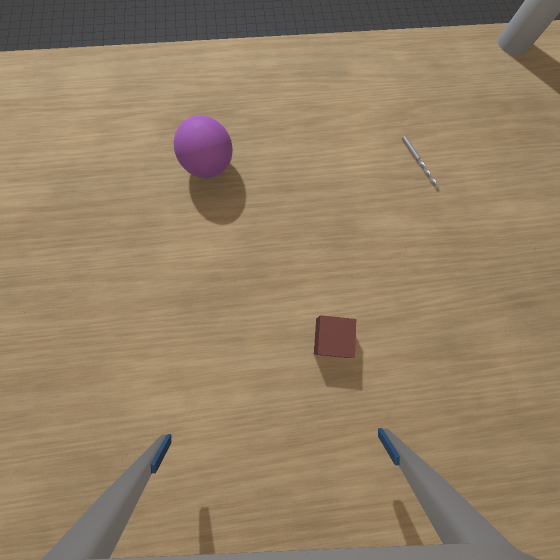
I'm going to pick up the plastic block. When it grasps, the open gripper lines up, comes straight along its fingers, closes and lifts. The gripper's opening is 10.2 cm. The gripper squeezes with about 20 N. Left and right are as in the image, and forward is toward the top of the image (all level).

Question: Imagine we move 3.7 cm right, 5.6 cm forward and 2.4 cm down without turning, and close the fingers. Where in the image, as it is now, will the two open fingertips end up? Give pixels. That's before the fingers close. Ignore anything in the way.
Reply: (252, 326) and (414, 324)

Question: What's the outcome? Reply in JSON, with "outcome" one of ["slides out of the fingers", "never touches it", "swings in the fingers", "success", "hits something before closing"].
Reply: {"outcome": "success"}
